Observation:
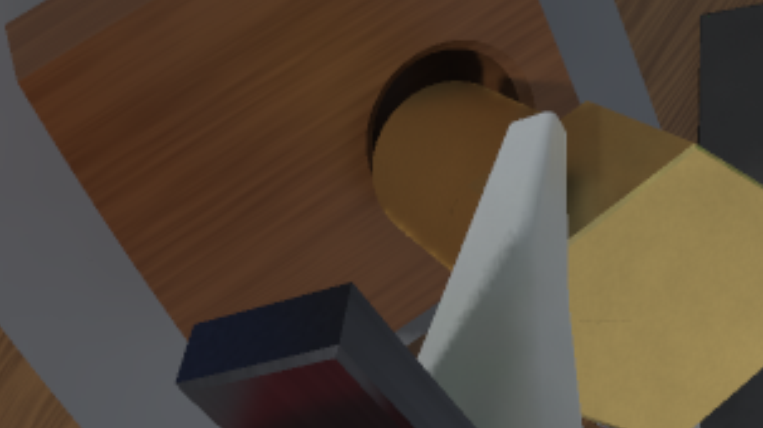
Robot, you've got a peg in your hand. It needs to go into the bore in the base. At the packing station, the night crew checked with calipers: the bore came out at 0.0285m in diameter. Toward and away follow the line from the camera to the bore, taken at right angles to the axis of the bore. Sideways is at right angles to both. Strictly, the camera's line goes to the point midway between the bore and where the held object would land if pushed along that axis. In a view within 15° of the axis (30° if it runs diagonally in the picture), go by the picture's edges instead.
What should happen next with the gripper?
Tilt the peg's tail end 3° toward the bottom of the picture and 4° away from the viewer, pivoting on its tip. Shift the peg 4.6 mm toward the top of the picture. Then guide it straight in.
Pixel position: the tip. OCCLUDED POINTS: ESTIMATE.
[450, 162]
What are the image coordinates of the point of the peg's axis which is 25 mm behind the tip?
[519, 205]
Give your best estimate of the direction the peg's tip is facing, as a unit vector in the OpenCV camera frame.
[-0.52, -0.18, 0.83]
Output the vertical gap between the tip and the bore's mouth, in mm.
5.7
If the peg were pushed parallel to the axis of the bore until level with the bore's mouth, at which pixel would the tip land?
[436, 151]
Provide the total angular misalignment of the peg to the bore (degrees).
5
